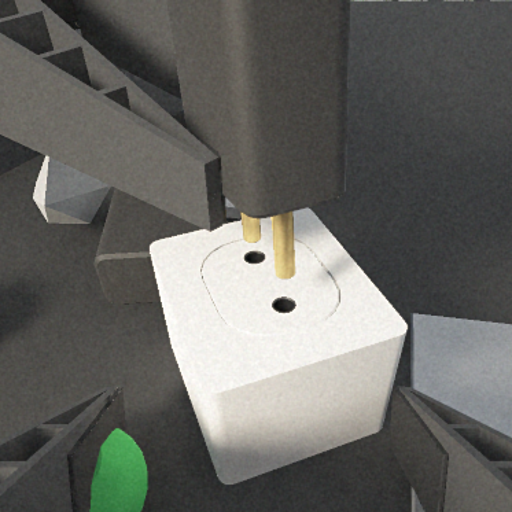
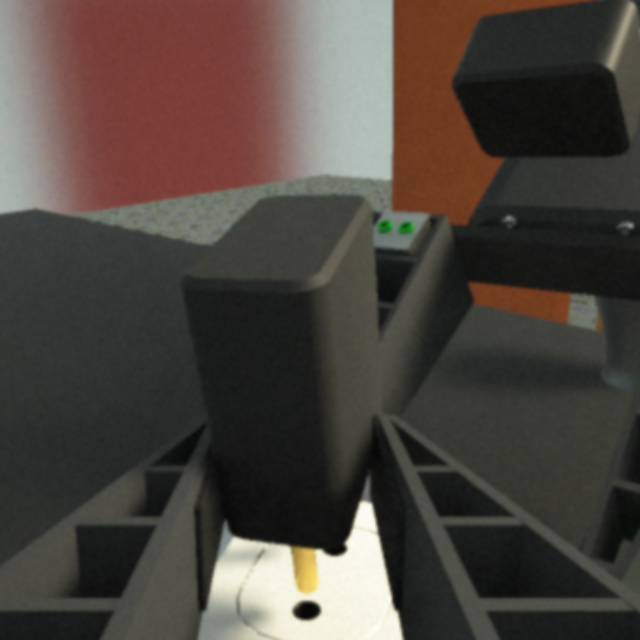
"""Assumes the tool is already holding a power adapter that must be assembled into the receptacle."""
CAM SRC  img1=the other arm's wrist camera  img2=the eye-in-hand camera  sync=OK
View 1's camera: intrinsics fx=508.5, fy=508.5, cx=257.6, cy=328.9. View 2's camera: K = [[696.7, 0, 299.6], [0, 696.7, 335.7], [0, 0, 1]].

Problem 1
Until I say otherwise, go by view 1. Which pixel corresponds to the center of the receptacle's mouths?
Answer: (268, 279)
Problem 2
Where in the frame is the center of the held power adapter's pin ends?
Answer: (268, 256)
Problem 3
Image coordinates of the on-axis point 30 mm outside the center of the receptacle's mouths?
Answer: (265, 162)
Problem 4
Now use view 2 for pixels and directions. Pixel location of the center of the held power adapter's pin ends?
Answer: (320, 548)
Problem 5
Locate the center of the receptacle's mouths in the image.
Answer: (321, 577)
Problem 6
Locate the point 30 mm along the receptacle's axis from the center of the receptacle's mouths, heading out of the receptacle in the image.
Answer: (316, 442)
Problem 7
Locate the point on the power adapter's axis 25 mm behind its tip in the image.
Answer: (308, 444)
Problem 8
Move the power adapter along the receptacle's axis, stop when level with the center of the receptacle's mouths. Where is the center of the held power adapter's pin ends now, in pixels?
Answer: (321, 577)
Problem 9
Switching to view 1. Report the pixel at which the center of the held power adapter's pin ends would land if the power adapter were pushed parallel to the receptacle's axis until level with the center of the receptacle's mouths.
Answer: (268, 279)
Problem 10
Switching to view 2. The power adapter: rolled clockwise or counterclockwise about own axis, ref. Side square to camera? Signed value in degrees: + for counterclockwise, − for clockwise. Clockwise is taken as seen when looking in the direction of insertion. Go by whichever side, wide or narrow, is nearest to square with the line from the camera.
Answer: -19.0
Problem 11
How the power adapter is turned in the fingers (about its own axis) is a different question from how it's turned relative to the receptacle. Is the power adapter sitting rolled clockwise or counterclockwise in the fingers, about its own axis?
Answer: Clockwise
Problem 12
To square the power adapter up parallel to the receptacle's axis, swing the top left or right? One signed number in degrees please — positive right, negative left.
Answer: 3.2
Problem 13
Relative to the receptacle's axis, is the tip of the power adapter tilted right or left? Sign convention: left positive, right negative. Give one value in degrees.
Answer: -3.2
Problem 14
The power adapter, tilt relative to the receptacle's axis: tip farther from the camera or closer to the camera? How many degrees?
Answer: 8.2° farther
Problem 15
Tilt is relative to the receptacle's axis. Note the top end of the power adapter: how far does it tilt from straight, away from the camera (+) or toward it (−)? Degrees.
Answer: -8.2°
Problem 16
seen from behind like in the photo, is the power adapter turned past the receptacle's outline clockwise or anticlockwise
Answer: anticlockwise
